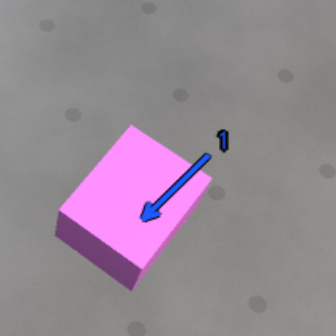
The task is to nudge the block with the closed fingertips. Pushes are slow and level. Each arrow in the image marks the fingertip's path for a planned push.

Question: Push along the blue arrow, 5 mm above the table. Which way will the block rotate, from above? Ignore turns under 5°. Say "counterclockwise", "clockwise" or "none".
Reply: clockwise
